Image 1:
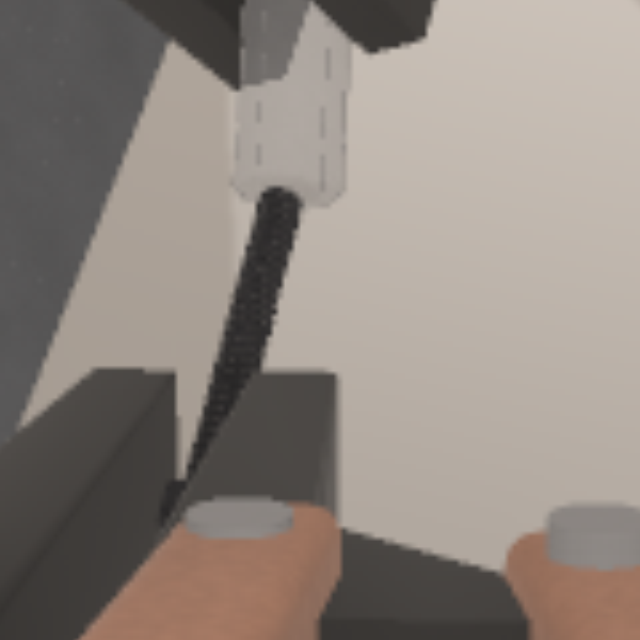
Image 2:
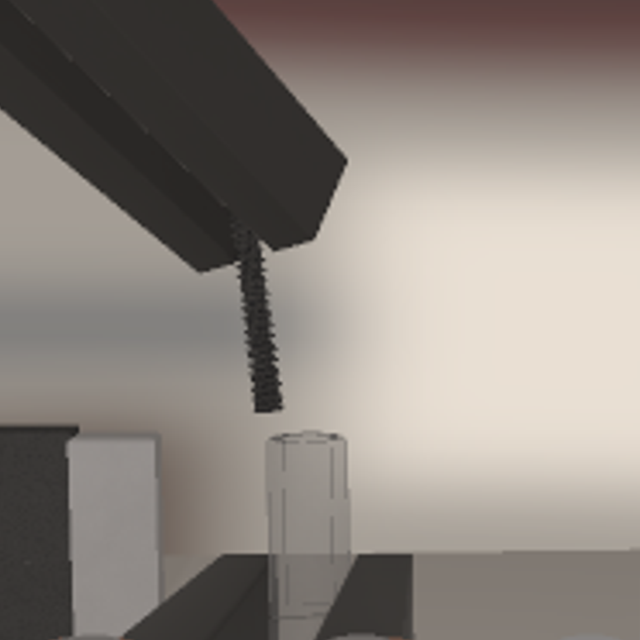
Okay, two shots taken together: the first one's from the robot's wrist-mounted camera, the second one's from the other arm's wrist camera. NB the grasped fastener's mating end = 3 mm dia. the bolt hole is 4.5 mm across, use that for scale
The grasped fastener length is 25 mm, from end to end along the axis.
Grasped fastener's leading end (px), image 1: [281, 199]
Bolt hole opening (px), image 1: [287, 193]
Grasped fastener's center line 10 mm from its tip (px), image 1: [248, 326]
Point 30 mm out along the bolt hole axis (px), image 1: [263, 639]
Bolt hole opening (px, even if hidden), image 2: [306, 437]
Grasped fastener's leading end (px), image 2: [269, 410]
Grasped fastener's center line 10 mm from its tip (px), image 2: [255, 301]
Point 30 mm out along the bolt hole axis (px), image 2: [299, 130]
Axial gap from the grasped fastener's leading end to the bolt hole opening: 2.1 mm
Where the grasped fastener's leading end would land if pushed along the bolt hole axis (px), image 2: [269, 433]
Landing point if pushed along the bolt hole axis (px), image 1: [283, 168]
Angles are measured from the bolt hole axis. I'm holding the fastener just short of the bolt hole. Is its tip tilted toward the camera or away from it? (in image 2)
Away from the camera.
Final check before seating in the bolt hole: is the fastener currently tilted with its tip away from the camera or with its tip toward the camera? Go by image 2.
It is tilted with its tip 16° away from the camera.
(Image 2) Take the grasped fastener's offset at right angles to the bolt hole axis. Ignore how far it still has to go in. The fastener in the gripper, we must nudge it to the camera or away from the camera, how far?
Away from the camera, 3.0 mm.
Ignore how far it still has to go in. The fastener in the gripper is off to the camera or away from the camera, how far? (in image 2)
To the camera, 3.0 mm.
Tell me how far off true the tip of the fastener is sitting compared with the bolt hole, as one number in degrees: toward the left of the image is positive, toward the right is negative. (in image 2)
-6°
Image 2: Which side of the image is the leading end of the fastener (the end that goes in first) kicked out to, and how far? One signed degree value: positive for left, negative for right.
-6°
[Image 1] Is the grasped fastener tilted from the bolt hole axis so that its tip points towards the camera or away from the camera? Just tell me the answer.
Away
